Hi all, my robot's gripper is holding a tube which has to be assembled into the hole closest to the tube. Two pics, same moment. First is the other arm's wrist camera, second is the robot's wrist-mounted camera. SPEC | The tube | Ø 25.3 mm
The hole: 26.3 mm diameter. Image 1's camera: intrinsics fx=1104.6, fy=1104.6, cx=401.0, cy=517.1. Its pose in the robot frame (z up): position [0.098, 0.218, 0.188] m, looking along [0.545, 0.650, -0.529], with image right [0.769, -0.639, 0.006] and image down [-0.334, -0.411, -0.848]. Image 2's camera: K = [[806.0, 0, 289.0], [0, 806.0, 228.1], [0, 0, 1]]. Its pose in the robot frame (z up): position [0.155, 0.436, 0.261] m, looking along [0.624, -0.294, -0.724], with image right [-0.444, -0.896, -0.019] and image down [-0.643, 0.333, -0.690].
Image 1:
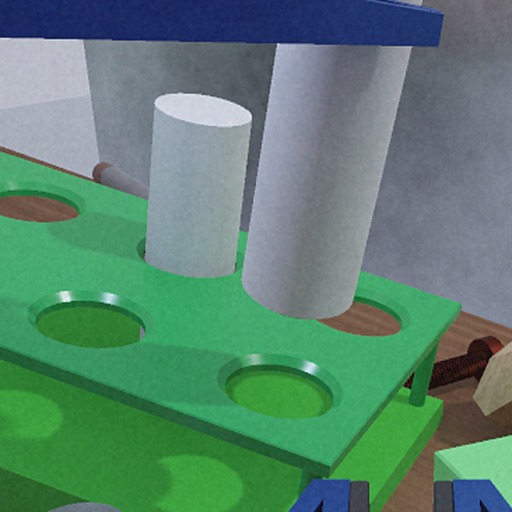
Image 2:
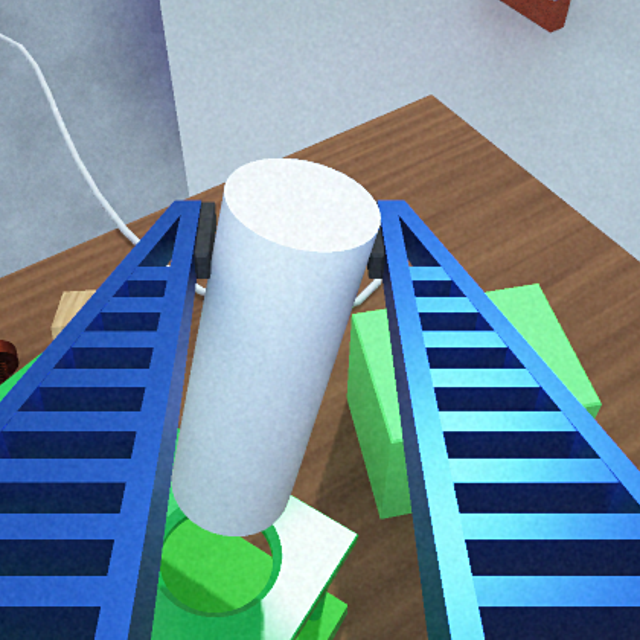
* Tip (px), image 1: (297, 290)
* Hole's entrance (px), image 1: (280, 384)
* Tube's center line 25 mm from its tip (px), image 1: (316, 188)
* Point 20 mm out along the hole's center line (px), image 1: (292, 309)
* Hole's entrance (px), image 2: (216, 552)
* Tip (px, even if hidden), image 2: (230, 485)
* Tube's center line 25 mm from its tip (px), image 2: (250, 406)
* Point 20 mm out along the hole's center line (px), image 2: (219, 500)
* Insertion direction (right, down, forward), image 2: [-0.09, 0.80, 0.60]
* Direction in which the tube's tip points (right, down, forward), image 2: [-0.20, 0.79, 0.58]
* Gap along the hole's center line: 25.5 mm
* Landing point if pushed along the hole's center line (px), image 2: (225, 552)
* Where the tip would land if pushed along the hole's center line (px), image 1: (282, 389)
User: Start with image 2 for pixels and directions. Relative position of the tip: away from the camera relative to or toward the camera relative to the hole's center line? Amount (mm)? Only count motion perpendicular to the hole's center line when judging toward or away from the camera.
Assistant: Away, 0.1 mm
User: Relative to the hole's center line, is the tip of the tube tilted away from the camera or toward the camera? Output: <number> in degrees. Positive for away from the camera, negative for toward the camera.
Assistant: -1
